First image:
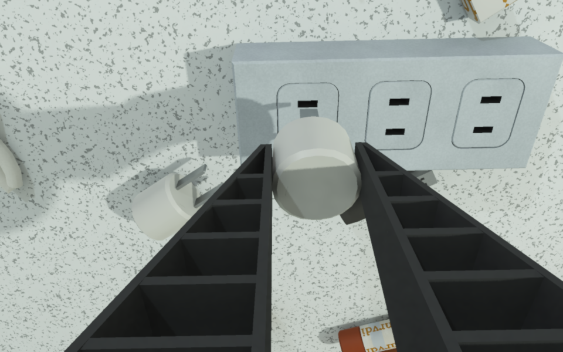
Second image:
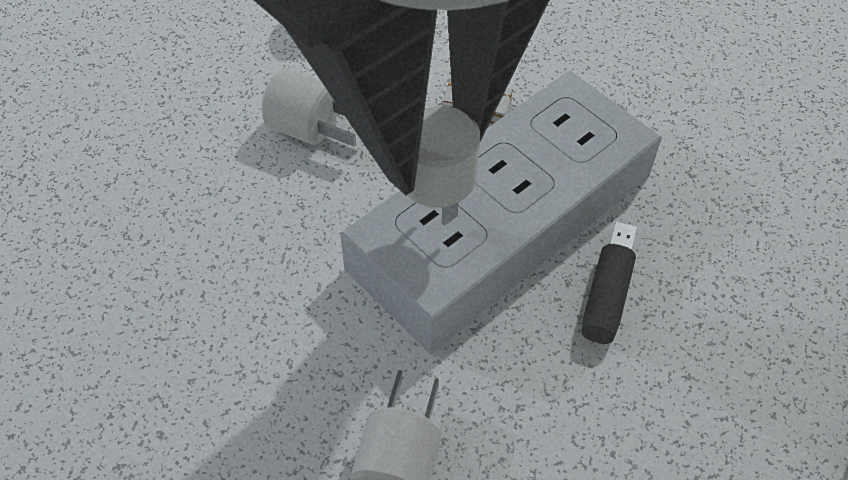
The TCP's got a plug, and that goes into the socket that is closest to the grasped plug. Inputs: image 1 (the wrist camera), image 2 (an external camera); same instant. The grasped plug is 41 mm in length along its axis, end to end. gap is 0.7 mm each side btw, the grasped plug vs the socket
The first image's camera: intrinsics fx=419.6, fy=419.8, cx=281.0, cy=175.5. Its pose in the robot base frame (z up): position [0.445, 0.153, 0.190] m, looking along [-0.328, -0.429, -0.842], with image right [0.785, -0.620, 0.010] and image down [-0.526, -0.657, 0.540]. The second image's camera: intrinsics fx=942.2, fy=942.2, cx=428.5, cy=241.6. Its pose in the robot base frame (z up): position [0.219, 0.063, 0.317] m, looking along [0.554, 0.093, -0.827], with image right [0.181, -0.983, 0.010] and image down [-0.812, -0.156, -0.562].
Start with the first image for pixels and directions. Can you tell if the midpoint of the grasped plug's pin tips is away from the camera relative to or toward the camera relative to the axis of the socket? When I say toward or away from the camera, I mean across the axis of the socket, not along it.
toward
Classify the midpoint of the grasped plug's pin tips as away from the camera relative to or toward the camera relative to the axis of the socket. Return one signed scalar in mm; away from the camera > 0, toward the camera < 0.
-1.8
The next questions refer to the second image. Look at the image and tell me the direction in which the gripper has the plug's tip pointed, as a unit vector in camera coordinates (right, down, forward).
[-0.01, 0.56, 0.83]
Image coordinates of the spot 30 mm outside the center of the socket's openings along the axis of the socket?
[442, 176]
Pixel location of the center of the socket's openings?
[440, 228]
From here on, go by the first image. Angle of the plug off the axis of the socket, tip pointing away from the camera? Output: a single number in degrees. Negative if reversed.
0
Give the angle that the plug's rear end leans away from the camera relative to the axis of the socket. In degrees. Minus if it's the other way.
0
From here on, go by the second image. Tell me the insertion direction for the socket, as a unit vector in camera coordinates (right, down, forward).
[-0.01, 0.56, 0.83]
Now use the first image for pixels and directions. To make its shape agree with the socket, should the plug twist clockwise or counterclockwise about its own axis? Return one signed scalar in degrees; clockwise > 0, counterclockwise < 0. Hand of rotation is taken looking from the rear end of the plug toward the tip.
0
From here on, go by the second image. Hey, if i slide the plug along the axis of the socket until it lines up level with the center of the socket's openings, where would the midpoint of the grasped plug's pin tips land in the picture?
[436, 225]
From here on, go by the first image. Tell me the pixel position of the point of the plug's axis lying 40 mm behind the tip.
[316, 187]
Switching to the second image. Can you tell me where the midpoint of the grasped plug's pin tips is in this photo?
[437, 209]
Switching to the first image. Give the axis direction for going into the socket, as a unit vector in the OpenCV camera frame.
[-0.01, -0.54, 0.84]
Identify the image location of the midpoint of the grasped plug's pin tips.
[308, 126]
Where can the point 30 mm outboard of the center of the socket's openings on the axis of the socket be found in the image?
[313, 157]
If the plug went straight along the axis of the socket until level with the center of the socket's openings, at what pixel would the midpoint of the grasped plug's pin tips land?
[306, 115]
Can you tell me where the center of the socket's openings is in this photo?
[307, 119]
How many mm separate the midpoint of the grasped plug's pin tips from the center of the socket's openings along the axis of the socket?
10.0 mm
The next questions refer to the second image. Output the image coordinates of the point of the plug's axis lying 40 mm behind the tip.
[439, 134]
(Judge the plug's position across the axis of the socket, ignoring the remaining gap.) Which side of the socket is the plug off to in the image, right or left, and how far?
Left, 1.5 mm
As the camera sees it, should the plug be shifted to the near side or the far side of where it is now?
the near side
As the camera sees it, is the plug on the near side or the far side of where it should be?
the far side
